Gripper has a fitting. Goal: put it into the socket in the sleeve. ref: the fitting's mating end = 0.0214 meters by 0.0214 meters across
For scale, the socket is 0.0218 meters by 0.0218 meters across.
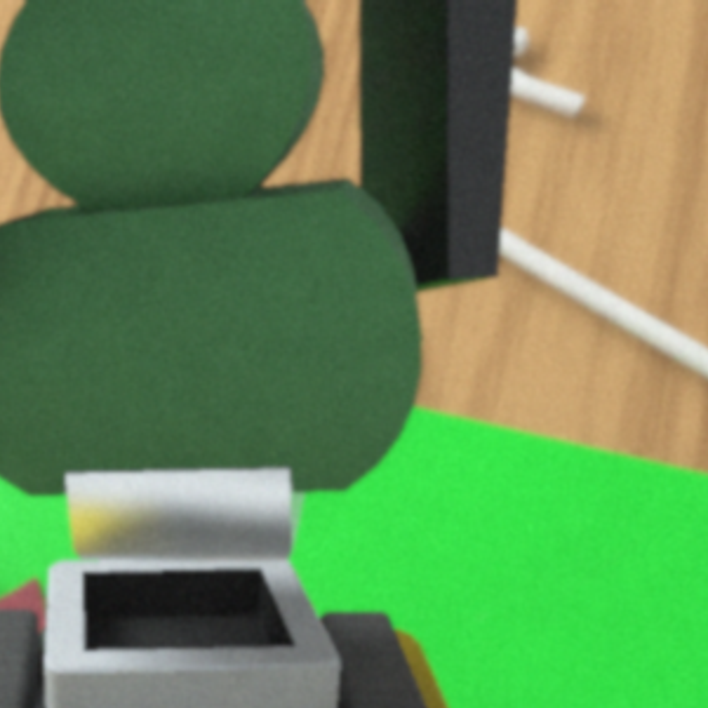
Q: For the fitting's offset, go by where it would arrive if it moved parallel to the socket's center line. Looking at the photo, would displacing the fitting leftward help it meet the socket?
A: Yes

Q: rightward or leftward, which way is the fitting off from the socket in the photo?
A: rightward

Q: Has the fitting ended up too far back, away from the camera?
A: No

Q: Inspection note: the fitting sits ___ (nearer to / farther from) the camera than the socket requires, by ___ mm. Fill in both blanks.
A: Nearer to, 2.0 mm

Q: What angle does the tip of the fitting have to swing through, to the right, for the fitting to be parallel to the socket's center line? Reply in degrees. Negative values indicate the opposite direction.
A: -4.5

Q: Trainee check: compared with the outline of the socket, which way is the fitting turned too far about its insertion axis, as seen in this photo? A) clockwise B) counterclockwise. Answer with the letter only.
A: A

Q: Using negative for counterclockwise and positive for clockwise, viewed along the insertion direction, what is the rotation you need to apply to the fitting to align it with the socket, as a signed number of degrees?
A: -15.4°

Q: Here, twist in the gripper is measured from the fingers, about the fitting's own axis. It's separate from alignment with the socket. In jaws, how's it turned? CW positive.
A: +25.4°

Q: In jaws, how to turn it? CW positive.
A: -25.4°

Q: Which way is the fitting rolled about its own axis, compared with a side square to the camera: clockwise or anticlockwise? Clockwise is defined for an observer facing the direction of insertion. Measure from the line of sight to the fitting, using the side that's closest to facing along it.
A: Clockwise
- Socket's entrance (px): (179, 605)
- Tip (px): (197, 524)
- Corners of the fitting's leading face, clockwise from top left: (125, 494), (302, 491), (286, 561), (81, 560)
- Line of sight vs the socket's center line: 66.0°
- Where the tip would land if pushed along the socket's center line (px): (195, 613)
